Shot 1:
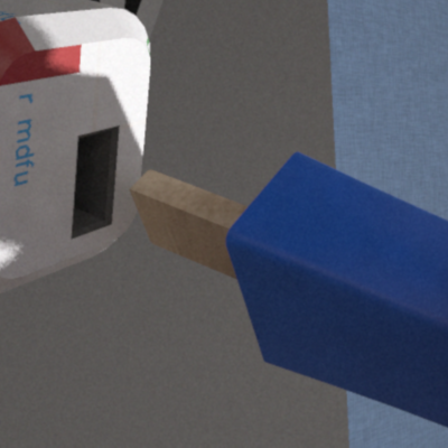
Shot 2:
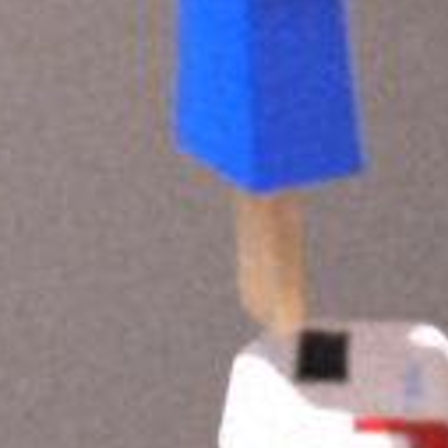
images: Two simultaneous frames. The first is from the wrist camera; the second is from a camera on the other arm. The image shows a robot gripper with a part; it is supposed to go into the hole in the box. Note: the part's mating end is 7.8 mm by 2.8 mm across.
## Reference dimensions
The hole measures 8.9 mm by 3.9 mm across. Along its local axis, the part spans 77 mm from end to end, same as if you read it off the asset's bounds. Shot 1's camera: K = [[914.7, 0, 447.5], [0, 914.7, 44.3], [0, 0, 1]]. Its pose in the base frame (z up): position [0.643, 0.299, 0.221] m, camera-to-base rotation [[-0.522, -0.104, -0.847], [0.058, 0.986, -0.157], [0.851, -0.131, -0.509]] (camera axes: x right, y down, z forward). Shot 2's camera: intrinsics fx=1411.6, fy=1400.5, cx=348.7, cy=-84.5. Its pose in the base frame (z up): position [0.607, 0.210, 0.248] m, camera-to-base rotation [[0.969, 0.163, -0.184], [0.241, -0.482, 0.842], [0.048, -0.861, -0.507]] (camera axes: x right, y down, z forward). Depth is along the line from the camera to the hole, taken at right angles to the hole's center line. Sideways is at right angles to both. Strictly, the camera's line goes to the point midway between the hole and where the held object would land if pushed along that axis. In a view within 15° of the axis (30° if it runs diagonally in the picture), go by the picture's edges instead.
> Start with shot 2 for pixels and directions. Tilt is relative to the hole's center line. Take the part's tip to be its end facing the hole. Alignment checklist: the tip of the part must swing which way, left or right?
left

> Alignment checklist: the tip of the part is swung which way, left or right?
right

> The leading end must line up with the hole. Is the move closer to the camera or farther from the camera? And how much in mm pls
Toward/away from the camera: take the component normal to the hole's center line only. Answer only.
closer, 3.4 mm

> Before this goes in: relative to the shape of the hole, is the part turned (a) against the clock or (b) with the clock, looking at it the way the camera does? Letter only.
a

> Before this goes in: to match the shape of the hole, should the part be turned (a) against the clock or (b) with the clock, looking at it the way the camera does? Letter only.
b

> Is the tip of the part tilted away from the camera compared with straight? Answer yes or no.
no

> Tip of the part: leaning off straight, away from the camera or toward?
Toward
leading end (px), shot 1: [149, 206]
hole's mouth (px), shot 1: [95, 181]
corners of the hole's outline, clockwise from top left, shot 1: [81, 139], [115, 131], [108, 221], [75, 233]
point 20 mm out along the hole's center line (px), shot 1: [270, 248]
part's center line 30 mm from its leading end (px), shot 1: [424, 317]
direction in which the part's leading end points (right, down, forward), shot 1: [-0.89, -0.24, 0.38]
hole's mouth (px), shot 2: [322, 355]
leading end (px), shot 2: [271, 317]
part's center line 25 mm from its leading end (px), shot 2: [259, 53]
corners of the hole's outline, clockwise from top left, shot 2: [304, 331], [345, 332], [343, 380], [298, 379]
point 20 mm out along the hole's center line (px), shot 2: [322, 143]
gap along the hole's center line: 2.1 mm
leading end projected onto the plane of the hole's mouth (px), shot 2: [271, 338]
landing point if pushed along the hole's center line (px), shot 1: [133, 200]

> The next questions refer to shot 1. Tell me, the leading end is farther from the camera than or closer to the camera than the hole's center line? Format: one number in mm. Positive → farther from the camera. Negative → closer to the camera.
5.8

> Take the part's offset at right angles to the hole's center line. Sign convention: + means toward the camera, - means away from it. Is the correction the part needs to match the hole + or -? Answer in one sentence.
The correction is +.
